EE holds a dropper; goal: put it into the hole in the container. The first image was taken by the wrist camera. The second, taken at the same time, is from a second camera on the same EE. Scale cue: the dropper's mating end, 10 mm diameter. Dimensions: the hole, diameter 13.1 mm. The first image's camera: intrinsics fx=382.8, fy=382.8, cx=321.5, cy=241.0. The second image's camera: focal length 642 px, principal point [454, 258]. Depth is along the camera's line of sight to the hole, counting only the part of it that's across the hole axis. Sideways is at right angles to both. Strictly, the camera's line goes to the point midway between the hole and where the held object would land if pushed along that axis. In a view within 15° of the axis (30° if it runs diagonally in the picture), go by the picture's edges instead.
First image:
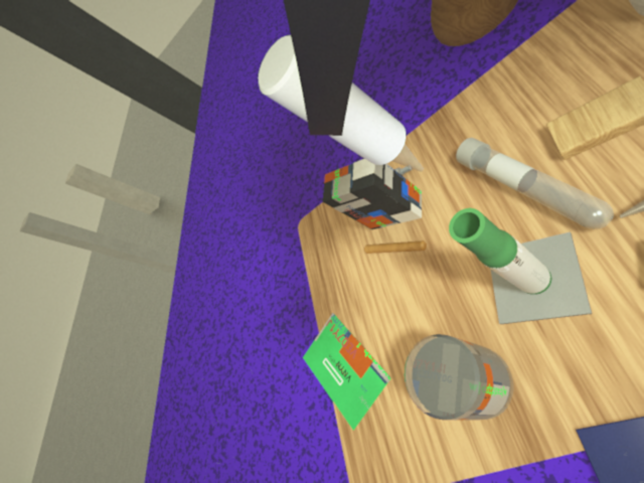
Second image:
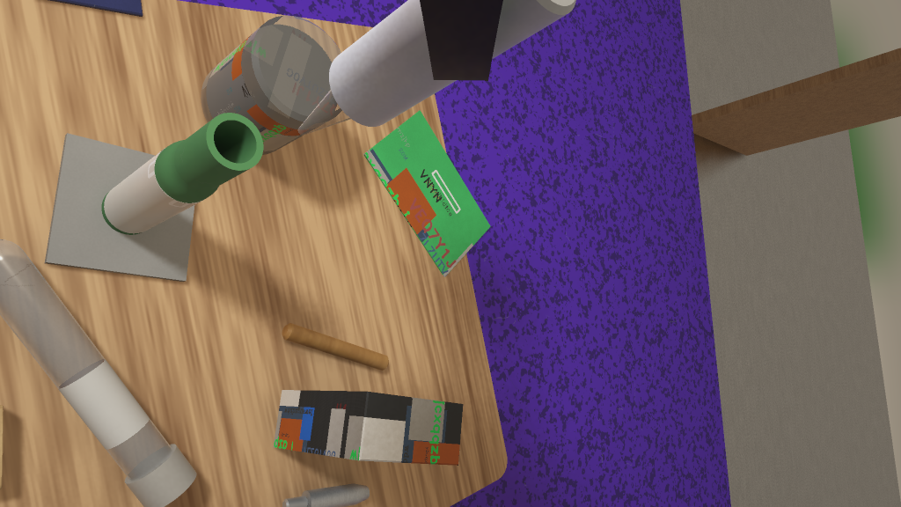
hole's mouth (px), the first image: [466, 225]
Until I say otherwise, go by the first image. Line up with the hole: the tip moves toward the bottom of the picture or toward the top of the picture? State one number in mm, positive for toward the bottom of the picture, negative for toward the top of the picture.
6.0
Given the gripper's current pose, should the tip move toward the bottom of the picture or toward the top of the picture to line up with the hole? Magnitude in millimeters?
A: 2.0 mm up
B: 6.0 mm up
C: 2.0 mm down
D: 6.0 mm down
D
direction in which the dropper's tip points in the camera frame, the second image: [-0.68, 0.21, 0.70]
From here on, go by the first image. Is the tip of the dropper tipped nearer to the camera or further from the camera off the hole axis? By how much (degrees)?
further, 3°
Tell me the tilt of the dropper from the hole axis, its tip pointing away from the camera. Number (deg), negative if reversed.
3
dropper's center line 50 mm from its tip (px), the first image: [341, 111]
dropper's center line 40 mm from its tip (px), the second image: [403, 61]
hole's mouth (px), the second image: [235, 141]
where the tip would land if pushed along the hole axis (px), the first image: [464, 206]
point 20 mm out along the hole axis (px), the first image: [446, 209]
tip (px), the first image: [421, 169]
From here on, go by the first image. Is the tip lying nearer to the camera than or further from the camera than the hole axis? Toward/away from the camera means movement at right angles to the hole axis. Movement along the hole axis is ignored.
further
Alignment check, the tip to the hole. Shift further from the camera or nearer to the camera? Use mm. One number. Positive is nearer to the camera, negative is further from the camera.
7.5
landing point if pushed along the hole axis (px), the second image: [230, 172]
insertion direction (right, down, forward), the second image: [-0.67, 0.14, 0.73]
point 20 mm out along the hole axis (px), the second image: [266, 121]
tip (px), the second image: [301, 131]
